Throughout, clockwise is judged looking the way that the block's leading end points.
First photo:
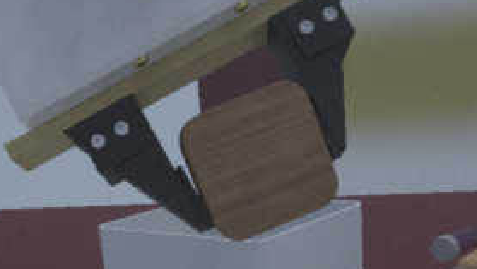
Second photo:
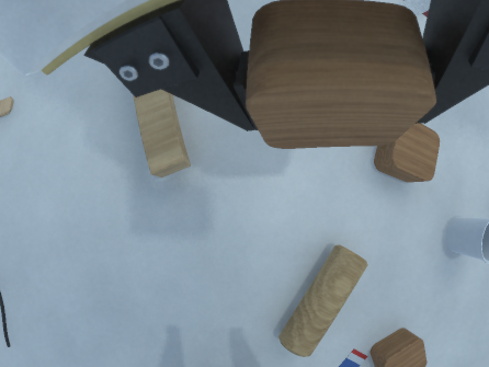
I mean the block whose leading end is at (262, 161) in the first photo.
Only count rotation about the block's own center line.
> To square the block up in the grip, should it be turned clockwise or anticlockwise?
Clockwise

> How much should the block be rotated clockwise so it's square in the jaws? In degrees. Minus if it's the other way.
+6

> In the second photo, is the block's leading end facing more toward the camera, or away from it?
Toward
